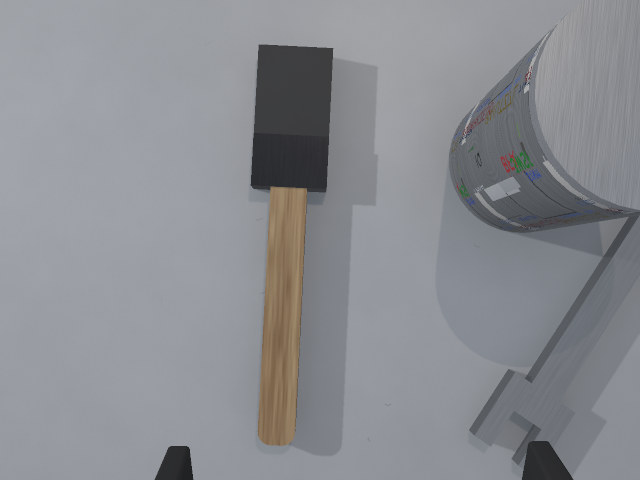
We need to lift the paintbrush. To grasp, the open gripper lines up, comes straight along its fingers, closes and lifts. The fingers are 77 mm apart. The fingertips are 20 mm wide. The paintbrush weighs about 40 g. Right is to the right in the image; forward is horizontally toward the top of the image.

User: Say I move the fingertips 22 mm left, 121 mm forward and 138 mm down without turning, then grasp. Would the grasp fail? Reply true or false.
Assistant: false

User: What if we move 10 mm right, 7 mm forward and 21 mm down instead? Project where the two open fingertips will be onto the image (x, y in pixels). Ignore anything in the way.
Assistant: (247, 422) and (528, 419)

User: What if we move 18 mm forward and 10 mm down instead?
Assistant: (202, 392) and (506, 388)

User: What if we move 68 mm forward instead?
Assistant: (196, 191) and (517, 188)
